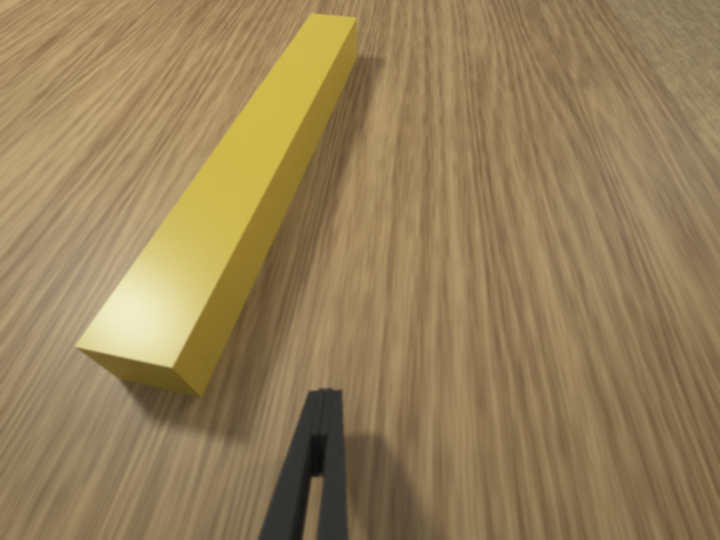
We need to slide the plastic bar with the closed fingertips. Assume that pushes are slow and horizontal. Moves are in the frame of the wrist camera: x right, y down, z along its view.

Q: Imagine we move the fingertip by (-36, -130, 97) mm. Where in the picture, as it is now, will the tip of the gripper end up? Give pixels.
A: (279, 126)

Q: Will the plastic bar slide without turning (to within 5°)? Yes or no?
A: Yes

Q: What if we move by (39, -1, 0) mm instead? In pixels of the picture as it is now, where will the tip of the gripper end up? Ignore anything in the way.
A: (441, 401)
